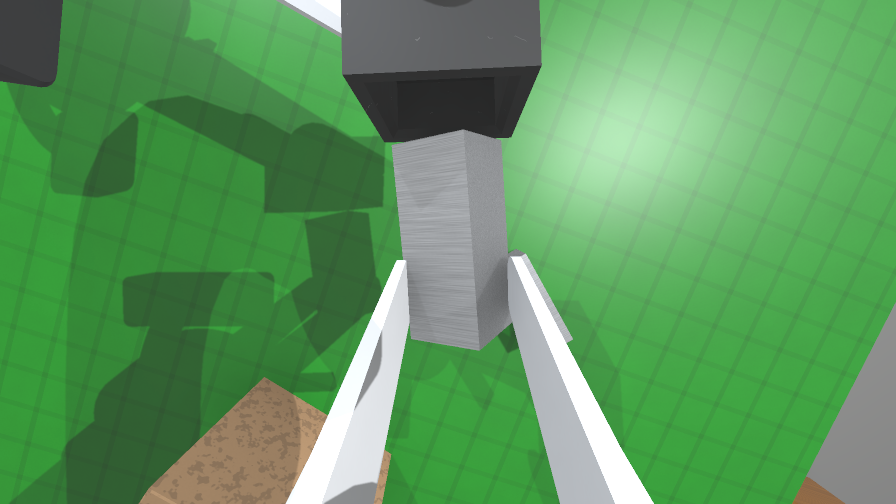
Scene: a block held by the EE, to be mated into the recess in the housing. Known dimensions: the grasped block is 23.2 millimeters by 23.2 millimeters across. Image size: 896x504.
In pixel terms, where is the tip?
(448, 142)

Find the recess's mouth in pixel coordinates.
(445, 113)

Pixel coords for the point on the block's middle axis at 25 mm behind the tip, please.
(455, 228)

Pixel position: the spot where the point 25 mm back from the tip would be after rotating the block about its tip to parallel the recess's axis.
(450, 228)

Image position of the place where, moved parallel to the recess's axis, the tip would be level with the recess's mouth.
(447, 127)

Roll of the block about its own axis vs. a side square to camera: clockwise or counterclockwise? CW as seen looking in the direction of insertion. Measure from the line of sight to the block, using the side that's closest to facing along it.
Counterclockwise

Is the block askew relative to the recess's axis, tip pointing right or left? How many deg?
3 degrees left

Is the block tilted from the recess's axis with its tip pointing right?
No

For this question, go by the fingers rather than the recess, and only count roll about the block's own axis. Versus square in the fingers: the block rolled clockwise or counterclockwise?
Counterclockwise

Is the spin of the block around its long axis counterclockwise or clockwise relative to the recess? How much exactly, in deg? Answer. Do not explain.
31 degrees counterclockwise

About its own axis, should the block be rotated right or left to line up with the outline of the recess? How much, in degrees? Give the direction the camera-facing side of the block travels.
31 degrees right

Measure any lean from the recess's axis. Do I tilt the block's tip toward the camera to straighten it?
No.

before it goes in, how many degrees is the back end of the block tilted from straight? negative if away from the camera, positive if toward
-9°

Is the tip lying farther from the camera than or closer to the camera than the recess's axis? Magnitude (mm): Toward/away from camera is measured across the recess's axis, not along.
10.0 mm farther

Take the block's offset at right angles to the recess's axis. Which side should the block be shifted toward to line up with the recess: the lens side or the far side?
the lens side
